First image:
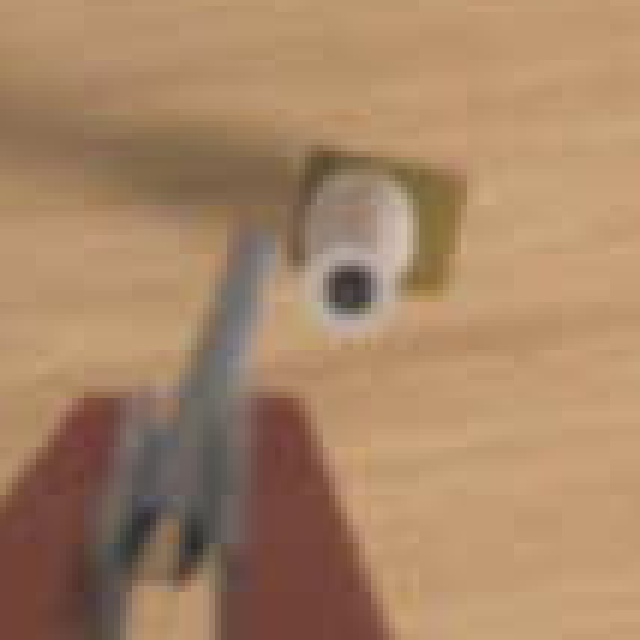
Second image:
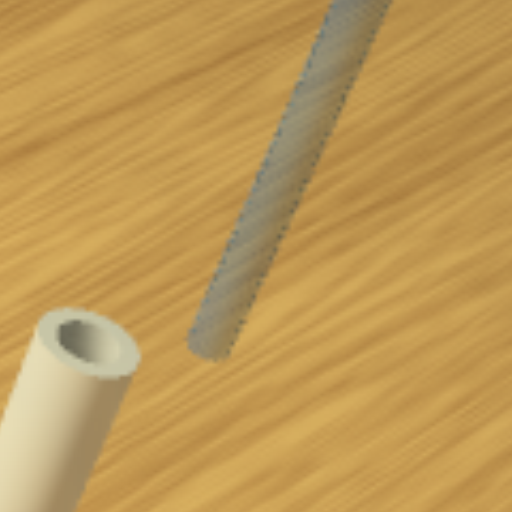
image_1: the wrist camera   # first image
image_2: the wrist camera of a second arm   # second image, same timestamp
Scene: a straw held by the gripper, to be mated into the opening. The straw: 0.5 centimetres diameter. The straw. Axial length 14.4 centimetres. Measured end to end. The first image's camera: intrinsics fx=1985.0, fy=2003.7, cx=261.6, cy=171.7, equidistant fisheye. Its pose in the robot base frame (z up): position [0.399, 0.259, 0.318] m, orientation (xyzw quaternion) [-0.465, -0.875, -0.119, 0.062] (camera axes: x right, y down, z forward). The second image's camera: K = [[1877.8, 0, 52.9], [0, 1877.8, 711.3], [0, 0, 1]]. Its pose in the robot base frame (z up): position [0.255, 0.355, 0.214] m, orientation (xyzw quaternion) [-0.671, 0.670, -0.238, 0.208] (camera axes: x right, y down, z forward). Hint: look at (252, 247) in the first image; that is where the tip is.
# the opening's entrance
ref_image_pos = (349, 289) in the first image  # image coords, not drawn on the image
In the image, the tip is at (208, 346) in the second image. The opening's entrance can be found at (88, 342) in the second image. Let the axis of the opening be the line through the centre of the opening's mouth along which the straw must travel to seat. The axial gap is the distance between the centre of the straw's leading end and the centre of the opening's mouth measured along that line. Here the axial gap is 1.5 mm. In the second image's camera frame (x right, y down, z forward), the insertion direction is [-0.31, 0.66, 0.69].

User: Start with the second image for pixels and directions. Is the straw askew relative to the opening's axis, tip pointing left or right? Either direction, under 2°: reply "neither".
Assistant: neither
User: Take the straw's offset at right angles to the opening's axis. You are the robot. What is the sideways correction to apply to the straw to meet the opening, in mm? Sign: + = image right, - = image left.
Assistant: -12 mm
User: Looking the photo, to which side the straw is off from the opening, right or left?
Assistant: Right
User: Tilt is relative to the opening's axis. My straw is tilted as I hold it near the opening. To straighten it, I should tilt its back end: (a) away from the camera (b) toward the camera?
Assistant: a
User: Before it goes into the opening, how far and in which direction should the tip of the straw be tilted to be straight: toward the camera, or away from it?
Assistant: 2.1° toward the camera
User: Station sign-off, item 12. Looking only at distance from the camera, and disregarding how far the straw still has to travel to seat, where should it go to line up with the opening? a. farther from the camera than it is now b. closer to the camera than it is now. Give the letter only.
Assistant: b
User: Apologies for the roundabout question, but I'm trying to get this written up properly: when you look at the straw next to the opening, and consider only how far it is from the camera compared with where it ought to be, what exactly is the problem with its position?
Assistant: It's too far from the camera
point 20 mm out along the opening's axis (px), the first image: (345, 315)
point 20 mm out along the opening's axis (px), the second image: (153, 182)
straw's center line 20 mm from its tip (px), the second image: (276, 192)
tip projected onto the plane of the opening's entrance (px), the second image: (203, 357)
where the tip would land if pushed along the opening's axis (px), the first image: (253, 246)
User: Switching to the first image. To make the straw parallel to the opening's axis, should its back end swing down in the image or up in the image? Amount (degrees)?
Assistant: 0.8° down
